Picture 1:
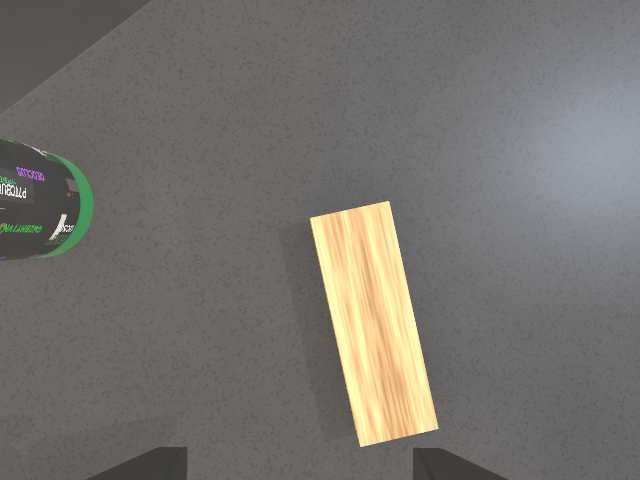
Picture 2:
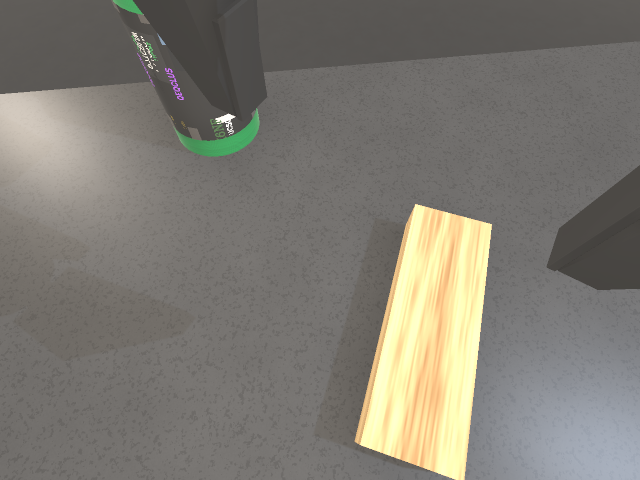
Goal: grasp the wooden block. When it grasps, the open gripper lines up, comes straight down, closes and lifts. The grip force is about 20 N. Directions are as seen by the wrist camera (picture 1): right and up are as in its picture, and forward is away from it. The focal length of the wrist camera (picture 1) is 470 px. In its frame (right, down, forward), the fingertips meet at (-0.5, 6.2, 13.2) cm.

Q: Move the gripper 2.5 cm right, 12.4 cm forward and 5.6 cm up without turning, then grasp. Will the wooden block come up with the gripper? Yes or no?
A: Yes
